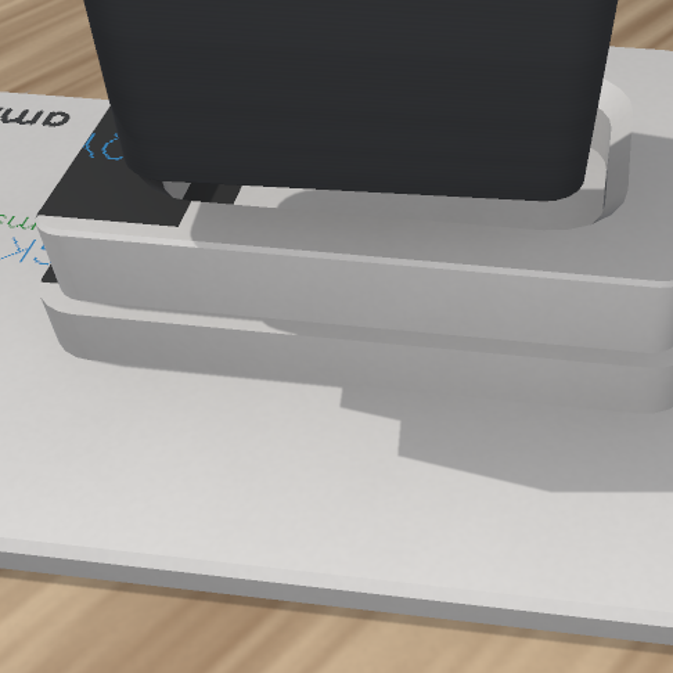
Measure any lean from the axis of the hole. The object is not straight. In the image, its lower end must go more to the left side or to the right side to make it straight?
right
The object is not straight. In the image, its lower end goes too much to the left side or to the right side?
left
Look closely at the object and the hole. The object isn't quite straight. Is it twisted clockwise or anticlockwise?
anticlockwise
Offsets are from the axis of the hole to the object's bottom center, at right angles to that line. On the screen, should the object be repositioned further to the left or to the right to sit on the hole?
It should be repositioned further to the right.
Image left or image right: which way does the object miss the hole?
Image left
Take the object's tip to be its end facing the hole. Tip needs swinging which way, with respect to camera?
Toward the camera.
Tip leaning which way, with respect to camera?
Away from the camera.
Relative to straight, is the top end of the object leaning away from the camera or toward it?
It leans 5 degrees toward the camera.
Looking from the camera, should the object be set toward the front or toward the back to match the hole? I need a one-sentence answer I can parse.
It should be set toward the back.
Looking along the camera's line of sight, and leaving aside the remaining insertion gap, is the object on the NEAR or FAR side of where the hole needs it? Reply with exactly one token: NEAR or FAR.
NEAR
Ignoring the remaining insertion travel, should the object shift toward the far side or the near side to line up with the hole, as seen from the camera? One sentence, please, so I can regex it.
It should shift toward the far side.
